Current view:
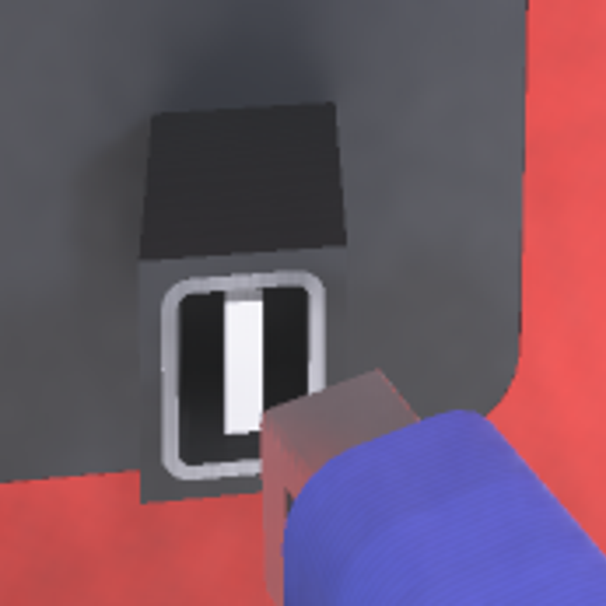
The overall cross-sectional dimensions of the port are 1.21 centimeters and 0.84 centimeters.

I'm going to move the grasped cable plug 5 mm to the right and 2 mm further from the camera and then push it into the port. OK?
No. That move goes the wrong way. Swing the grasped cable plug's tail end 21.5 degrees to the left, pivoting on its leading end. Move the grasped cable plug 5 mm to the left and 2 mm further from the camera. Then guide it straight in.

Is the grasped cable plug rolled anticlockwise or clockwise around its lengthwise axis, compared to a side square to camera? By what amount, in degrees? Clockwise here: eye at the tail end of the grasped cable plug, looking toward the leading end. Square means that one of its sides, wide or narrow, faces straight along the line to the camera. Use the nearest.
27.6 degrees clockwise
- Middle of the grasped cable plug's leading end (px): (323, 478)
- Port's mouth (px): (243, 375)
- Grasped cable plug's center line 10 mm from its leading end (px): (398, 584)
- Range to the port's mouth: 14.8 cm
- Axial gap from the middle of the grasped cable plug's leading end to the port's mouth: 13 mm
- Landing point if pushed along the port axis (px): (315, 336)
